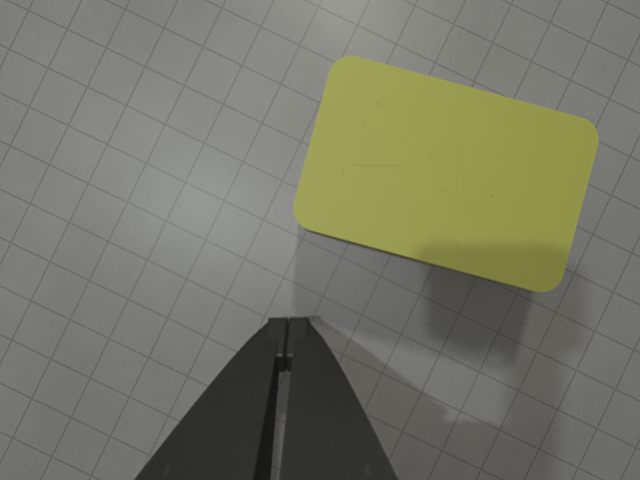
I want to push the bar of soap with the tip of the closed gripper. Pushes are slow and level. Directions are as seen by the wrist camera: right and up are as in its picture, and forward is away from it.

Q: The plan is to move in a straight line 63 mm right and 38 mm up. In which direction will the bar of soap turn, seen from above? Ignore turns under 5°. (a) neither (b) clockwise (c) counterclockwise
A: c
